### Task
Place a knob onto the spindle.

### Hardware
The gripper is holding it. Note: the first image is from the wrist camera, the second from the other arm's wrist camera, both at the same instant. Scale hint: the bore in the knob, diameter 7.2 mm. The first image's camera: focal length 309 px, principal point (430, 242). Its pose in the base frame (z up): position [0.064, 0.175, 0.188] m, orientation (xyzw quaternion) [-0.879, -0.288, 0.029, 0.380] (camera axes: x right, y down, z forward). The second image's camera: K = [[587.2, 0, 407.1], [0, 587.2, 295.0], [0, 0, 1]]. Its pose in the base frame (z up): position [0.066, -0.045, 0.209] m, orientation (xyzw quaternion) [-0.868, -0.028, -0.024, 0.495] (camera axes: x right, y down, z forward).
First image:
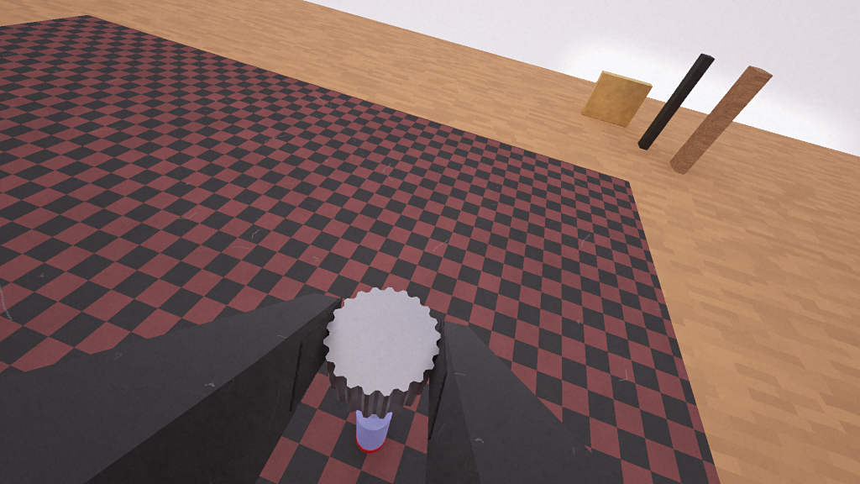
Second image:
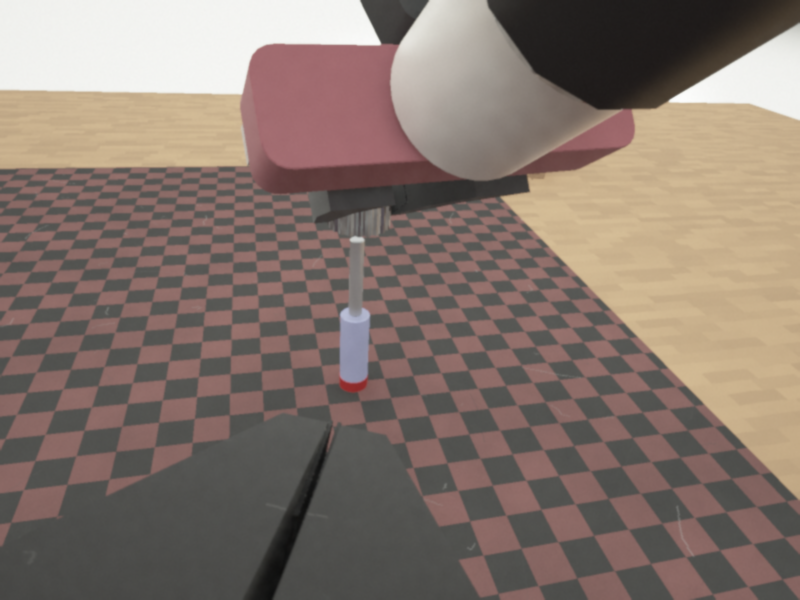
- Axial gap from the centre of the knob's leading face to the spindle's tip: 0.0083 m
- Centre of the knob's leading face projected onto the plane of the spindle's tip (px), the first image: (378, 374)
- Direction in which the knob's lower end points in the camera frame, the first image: [-0.17, 0.68, 0.71]
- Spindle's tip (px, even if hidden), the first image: (380, 369)
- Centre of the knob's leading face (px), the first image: (380, 363)

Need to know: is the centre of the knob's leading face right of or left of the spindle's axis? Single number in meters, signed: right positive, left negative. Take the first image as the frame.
-0.0002

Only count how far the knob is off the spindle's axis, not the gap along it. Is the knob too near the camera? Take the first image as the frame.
Yes

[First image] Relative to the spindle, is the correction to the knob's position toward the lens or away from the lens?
Away from the lens
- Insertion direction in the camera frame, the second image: [-0.07, 0.86, 0.51]
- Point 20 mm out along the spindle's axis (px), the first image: (384, 340)
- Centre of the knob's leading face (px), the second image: (358, 224)
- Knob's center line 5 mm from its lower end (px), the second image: (359, 214)
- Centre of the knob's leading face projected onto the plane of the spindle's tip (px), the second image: (358, 240)
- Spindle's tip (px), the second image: (357, 239)
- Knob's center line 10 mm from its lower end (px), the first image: (382, 348)
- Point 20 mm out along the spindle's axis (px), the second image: (358, 199)
